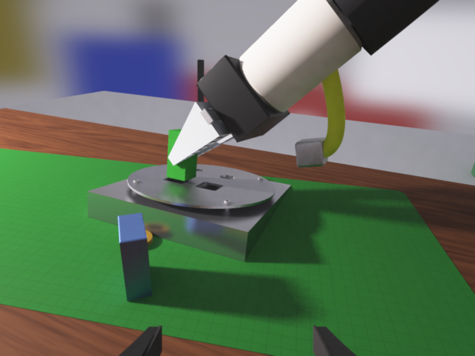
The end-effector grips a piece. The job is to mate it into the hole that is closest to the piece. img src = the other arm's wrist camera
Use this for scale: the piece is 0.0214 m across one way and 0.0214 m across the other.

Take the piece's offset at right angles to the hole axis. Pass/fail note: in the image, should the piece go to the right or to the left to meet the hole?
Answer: To the left
